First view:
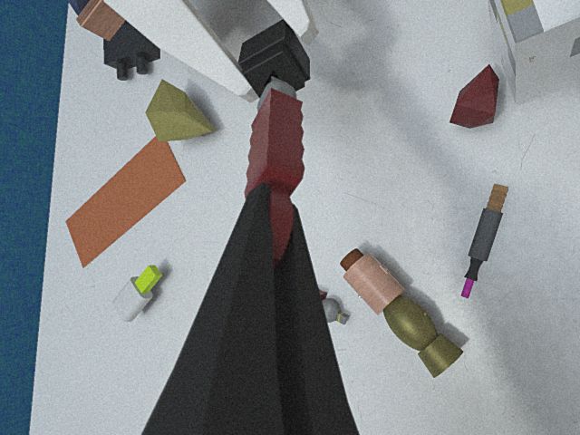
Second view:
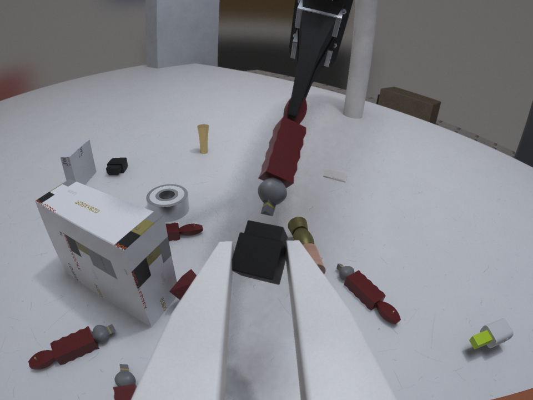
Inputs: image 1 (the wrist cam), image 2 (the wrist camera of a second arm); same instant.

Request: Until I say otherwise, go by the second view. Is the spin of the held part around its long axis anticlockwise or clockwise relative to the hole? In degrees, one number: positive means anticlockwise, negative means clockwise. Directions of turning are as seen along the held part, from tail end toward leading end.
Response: 33.2
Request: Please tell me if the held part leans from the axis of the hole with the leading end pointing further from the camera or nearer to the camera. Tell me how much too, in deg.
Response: 1.8° nearer
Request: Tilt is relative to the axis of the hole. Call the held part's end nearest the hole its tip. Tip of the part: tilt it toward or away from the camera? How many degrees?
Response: Away, 1.8°
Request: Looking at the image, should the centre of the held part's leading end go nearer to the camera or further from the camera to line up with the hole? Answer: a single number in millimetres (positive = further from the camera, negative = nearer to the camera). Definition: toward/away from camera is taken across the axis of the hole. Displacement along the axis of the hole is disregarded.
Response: 0.5
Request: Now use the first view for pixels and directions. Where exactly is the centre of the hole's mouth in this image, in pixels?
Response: (273, 80)
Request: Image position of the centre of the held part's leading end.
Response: (277, 83)
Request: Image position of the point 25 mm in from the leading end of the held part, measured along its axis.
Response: (275, 127)
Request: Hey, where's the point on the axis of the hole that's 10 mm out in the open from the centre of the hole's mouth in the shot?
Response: (272, 95)
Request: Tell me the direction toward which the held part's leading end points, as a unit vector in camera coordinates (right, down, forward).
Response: [0.00, -0.74, 0.67]
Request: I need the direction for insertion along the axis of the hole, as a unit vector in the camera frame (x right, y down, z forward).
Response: [0.02, -0.72, 0.69]
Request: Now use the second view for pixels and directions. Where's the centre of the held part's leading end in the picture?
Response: (266, 213)
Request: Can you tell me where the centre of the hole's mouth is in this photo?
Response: (268, 228)
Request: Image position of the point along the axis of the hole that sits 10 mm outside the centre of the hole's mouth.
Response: (273, 208)
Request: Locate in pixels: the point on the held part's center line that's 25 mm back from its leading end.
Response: (278, 168)
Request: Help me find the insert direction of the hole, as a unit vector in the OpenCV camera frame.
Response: [-0.25, 0.91, -0.33]
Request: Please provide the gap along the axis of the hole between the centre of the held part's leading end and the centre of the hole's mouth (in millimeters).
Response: 6.5
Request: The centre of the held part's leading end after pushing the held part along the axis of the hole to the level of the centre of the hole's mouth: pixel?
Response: (262, 226)
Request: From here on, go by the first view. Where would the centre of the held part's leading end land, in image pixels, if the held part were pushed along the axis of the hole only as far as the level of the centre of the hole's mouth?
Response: (278, 74)
